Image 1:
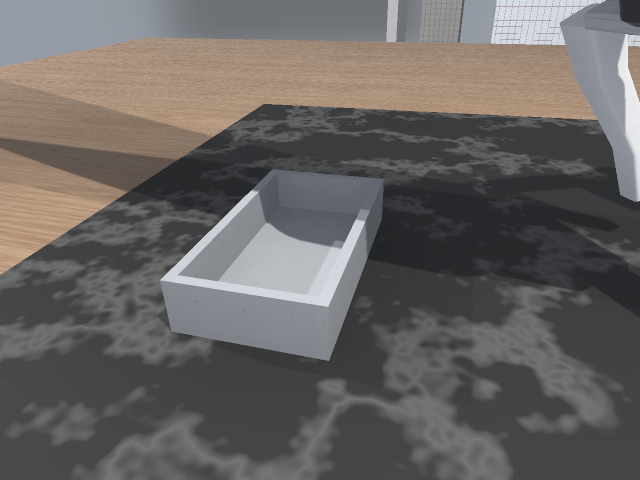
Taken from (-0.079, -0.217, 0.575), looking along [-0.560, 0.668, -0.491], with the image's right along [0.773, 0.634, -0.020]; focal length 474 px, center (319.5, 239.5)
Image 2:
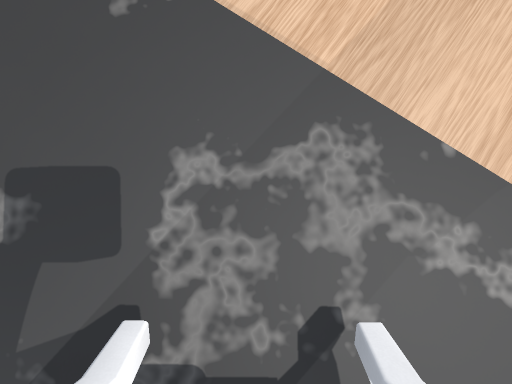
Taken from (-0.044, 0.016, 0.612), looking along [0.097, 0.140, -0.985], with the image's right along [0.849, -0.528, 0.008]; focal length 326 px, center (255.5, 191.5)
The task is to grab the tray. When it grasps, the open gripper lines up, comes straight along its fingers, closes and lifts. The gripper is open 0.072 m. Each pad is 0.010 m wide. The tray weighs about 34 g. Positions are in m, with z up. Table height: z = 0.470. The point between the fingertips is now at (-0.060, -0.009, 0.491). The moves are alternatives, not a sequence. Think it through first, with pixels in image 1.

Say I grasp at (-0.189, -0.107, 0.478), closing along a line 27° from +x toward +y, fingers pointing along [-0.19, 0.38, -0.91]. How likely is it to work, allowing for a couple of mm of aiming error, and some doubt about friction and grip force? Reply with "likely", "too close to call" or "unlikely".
Open fingertips: (198, 255) and (378, 273)
Their height above the table: 0.008 m
Way in: clear.
The fingers overlap it by 0.017 m from their tips.
Width at the pads: 0.055 m
Once gripped, the pads press on it head-on.
Weight: about 34 g
Center of mass: (294, 249)
The pads can hold that.
Answer: likely

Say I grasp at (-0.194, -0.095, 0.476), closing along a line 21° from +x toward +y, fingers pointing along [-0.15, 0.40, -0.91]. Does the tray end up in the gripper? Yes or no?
Open fingertips: (219, 238) and (383, 264)
Their height above the table: 0.006 m
Way in: clear.
The fingers overlap it by 0.018 m from their tips.
Width at the pads: 0.055 m
Once gripped, the pads press on it head-on.
Weight: about 34 g
Center of mass: (294, 249)
The pads can hold that.
Answer: Yes

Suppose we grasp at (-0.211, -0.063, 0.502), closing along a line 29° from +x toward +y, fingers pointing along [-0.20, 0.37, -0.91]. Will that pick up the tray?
Open fingertips: (237, 156) and (394, 163)
Their height above the table: 0.032 m
Way in: clear.
Between the pads: nothing. They close 0.010 m short of it.
Answer: No

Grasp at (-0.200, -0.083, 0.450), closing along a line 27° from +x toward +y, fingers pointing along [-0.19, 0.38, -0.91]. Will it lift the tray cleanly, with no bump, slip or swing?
Open fingertips: (233, 278) and (385, 295)
Their height above the table: -0.020 m
Way in: a finger hits the table at (198, 257).
Answer: No

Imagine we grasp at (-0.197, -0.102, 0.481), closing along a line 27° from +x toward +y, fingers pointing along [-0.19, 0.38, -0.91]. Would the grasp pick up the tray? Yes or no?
Open fingertips: (195, 237) and (368, 254)
Their height above the table: 0.011 m
Way in: clear.
The fingers overlap it by 0.014 m from their tips.
Width at the pads: 0.056 m
Once gripped, the pads press on it head-on.
Weight: about 34 g
Center of mass: (294, 249)
The pads can hold that.
Answer: Yes
